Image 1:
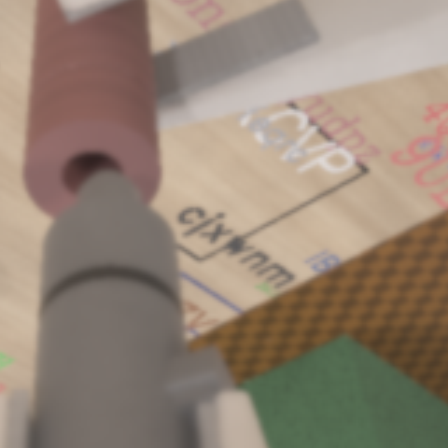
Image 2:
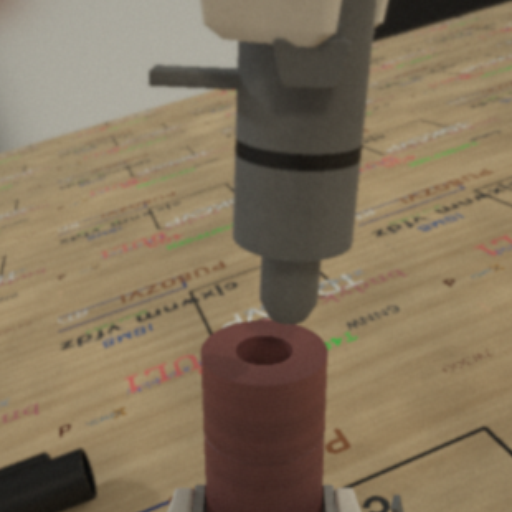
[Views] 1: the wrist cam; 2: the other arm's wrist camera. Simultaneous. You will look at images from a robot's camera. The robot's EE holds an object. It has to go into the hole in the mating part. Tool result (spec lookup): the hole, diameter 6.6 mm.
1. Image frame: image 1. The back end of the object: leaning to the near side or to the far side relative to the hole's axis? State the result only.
near side
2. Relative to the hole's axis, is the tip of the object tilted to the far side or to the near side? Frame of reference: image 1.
far side
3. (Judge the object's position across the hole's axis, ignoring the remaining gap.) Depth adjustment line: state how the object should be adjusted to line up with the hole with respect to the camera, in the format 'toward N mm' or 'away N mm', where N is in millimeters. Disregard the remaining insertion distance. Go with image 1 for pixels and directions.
away 3.4 mm
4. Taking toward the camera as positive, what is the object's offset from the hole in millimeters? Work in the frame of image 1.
3.4 mm
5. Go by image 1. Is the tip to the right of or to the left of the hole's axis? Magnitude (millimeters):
right, 1.6 mm
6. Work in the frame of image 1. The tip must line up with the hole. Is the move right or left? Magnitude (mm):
left, 1.6 mm
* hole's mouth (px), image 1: x=92, y=175
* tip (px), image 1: x=108, y=188
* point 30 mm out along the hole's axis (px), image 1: x=92, y=416
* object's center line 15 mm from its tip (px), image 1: x=110, y=297
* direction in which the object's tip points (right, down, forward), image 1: [0.01, -0.46, 0.89]
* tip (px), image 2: x=287, y=314
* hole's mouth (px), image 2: x=264, y=349
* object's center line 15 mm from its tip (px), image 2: x=296, y=181
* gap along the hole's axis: 6.0 mm
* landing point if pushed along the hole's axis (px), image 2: x=286, y=362
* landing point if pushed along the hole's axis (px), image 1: x=107, y=149
